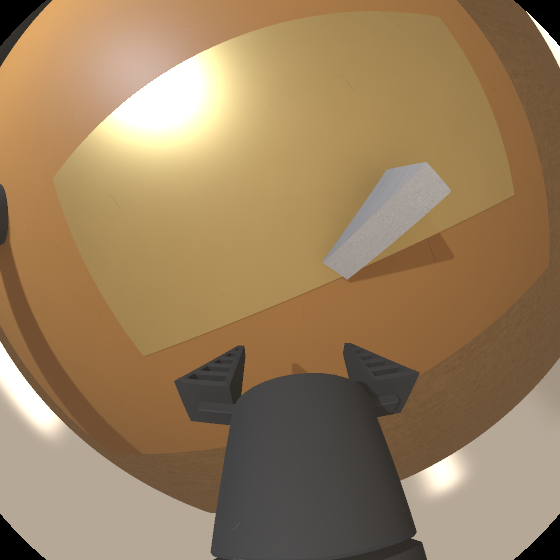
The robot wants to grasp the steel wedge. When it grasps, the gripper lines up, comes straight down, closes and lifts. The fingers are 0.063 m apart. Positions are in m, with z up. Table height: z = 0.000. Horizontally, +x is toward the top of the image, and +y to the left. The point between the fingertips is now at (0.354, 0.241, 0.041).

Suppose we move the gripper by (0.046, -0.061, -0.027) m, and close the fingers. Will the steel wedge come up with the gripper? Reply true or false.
false

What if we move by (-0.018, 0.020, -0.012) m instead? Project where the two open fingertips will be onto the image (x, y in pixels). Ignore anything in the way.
(221, 359) and (308, 360)

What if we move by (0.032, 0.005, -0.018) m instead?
(237, 293) and (335, 292)

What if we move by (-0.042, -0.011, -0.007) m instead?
(264, 387) and (346, 383)

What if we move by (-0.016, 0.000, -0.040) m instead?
(252, 336) and (329, 334)

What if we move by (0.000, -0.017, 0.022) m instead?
(272, 375) and (380, 368)

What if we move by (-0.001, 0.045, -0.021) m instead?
(190, 332) and (274, 333)

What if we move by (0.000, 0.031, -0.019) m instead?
(206, 332) and (293, 333)
